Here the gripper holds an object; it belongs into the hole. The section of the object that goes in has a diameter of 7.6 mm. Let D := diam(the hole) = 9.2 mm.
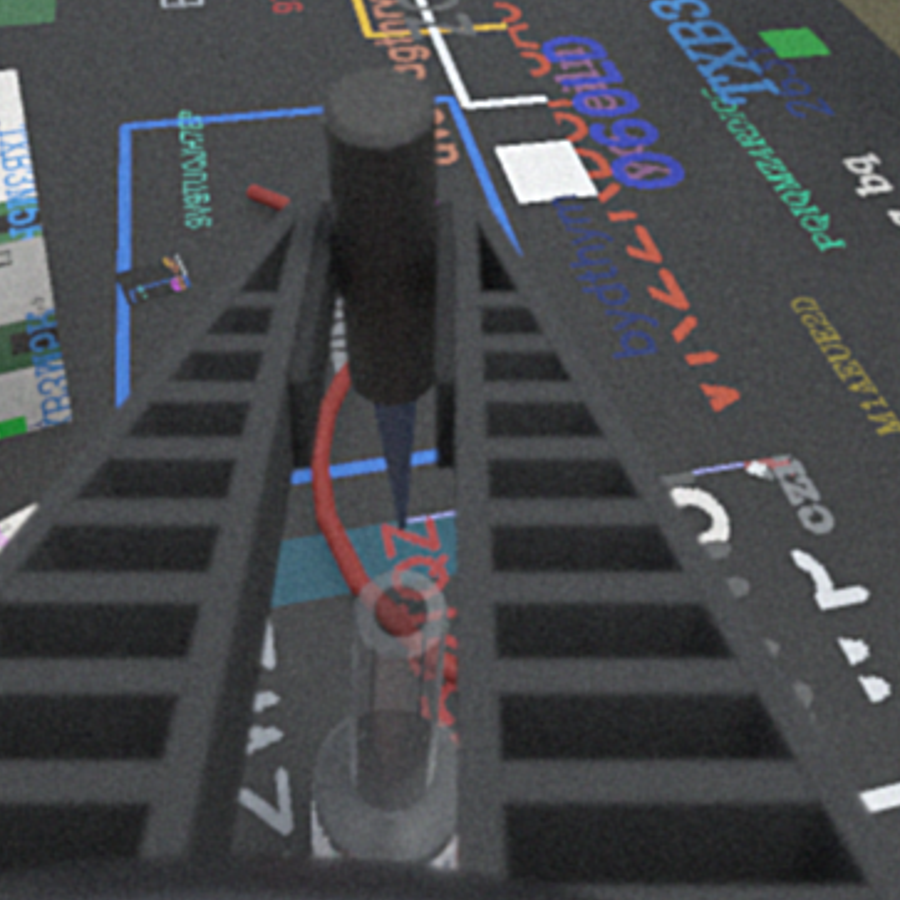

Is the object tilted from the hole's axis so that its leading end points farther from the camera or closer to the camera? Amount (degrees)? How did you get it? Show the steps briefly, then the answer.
Leading end at (402, 526)
50 mm back along its center line: (392, 356)
If it were straight, that would be at (413, 310)
The difference has a component of 43.3 px closer to the camera
At about 5.03 px/mm, that's 43.3 / 5.03 = 8.6 mm
Its upper end leans asin(8.6 / 50) = 10° that way, so its leading end points farther from the camera
Answer: 10° farther
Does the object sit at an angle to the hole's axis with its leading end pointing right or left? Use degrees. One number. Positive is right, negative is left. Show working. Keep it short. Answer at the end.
Leading end at (402, 526)
50 mm back along its center line: (392, 356)
If it were straight, that would be at (413, 310)
The difference has a component of 17.7 px left
At about 6.86 px/mm, that's 17.7 / 6.86 = 2.6 mm
Its upper end leans asin(2.6 / 50) = 3° that way, so its leading end points right
Answer: +3
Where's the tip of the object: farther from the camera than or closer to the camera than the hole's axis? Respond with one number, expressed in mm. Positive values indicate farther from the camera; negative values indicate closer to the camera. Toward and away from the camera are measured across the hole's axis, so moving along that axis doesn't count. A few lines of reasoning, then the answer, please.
Leading end at (402, 526), hole at (400, 611)
Gap along the axis ≈ 7.7 mm
Pushed straight in, it lands at (400, 554)
Its miss has a component of 56.3 px farther from the camera
Scale that way ≈ 5.4 px/mm
Offset = 56.3 / 5.4 = 10.4 mm
Answer: +10.4
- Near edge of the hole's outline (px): (399, 637)
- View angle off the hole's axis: 33°
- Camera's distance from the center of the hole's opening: 21.5 cm
